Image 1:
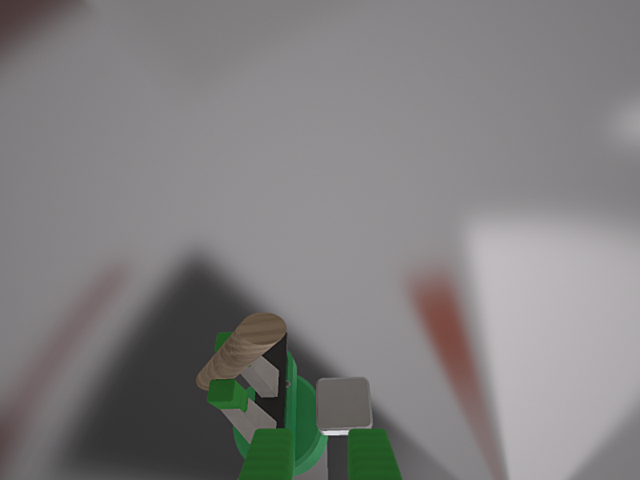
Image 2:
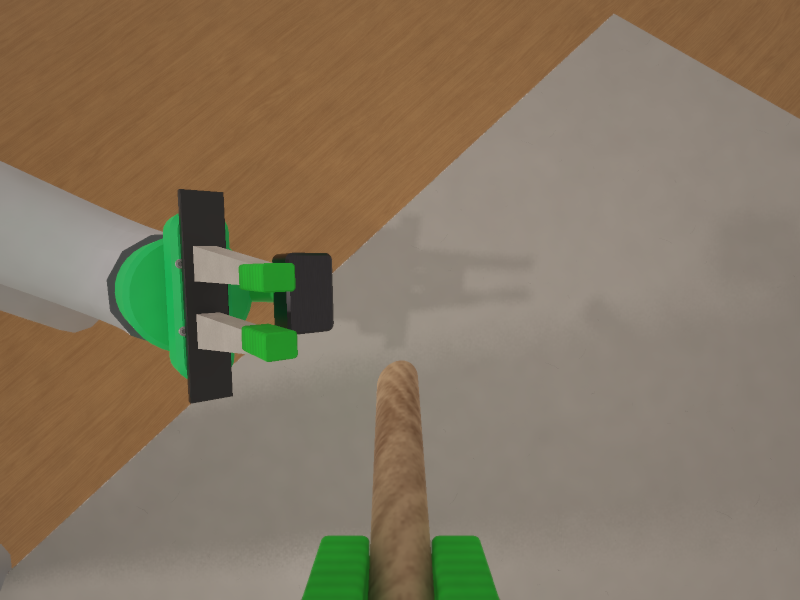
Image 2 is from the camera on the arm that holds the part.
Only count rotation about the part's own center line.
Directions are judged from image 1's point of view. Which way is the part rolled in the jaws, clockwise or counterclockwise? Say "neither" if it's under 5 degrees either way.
Counterclockwise
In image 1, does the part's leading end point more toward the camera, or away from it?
Toward
